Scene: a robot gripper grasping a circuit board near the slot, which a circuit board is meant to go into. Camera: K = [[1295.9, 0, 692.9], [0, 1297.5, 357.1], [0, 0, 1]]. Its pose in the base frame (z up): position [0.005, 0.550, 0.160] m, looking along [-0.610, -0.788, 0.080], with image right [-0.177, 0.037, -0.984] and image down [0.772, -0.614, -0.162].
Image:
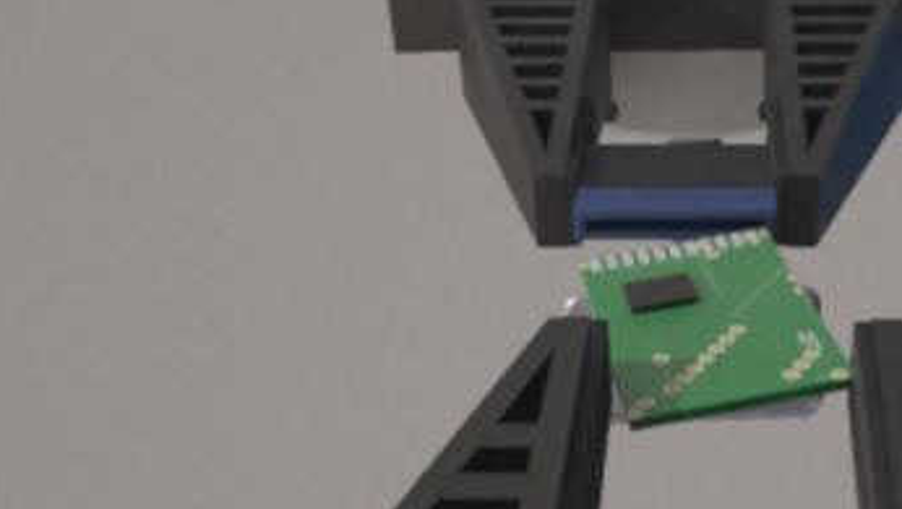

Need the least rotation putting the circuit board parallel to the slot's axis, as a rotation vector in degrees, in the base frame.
[4, -12, -2]
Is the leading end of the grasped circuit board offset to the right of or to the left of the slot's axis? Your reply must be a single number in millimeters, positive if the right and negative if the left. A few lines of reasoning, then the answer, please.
Tip at x=672, y=249, slot at x=675, y=225
Gap along the axis ≈ 10.8 mm
Pushed straight in, it lands at x=674, y=212
Its miss has a component of 1.7 px to the left
Scale that way ≈ 7.48 px/mm
Offset = 1.7 / 7.48 = 0.2 mm
Answer: -0.2
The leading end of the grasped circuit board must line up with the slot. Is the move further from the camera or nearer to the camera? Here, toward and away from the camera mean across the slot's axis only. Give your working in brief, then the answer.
Tip at x=672, y=249, slot at x=675, y=225
Gap along the axis ≈ 10.8 mm
Pushed straight in, it lands at x=674, y=212
Its miss has a component of 13.7 px nearer to the camera
Scale that way ≈ 6.77 px/mm
Offset = 13.7 / 6.77 = 2.0 mm
Answer: Further
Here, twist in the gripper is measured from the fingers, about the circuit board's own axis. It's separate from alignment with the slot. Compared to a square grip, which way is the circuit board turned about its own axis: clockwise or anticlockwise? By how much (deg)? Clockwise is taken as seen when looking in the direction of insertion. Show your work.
Across its tip, its midline runs from x=578, y=265 to x=764, y=233
Square in the fingers, that would run from x=577, y=258 to x=764, y=239
So it's rolled about 4° anticlockwise
Answer: 4 degrees anticlockwise
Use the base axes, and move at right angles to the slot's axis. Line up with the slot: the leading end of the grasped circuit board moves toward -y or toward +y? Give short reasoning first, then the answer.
Move to the right ≈ 0.2 mm, along [-0.15, -0.01, -0.99]
Move further from the camera ≈ 2.0 mm, along [0.34, -0.94, -0.04]
y: 0.2 × -0.01 + 2.0 × -0.94 = -1.9 mm
Answer: -y
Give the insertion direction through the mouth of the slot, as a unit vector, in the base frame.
[-0.93, -0.34, 0.14]
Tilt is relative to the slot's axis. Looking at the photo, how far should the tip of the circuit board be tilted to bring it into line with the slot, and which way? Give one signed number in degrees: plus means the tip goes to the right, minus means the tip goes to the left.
13°
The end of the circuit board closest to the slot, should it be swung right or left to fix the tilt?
It should be swung right.
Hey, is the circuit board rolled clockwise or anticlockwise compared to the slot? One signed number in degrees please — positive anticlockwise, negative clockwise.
+4
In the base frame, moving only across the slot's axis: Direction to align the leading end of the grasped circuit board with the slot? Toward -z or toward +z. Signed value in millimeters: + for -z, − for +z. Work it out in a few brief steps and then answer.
Move to the right ≈ 0.2 mm, along [-0.15, -0.01, -0.99]
Move further from the camera ≈ 2.0 mm, along [0.34, -0.94, -0.04]
z: 0.2 × -0.99 + 2.0 × -0.04 = -0.3 mm
Answer: +0.3
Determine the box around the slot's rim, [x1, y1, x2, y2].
[583, 219, 766, 232]
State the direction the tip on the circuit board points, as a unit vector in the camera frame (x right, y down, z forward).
[-0.22, -0.50, 0.84]
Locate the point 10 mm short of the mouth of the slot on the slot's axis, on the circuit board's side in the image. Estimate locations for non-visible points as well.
x=673, y=260
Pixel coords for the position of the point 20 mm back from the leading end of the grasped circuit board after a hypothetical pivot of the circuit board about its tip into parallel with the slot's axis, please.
x=667, y=330
